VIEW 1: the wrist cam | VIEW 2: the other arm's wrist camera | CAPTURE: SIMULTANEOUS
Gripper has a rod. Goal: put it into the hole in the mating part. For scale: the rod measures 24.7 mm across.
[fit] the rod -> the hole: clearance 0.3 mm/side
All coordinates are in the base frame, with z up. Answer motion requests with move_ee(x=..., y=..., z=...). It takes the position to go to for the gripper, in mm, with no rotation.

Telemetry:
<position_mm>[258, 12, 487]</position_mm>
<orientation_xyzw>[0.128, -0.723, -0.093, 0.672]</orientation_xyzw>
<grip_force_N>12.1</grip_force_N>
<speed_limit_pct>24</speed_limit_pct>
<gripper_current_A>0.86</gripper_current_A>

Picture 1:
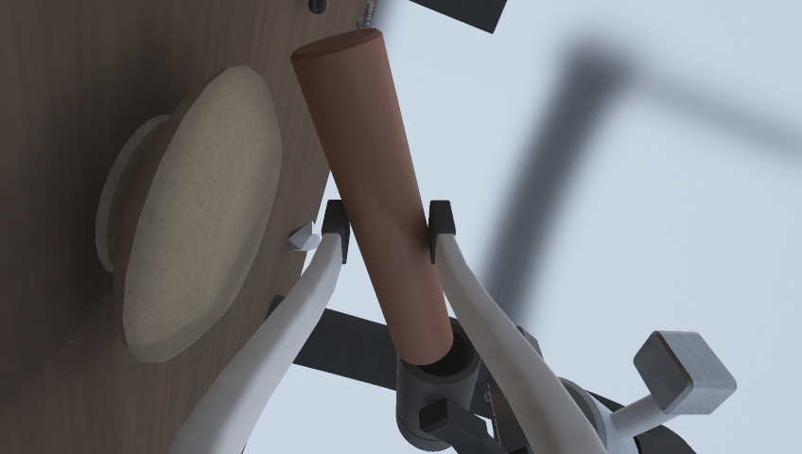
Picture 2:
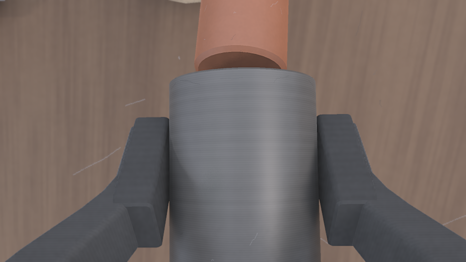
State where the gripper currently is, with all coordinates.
[258, 12, 487]
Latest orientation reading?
[0.128, -0.723, -0.093, 0.672]
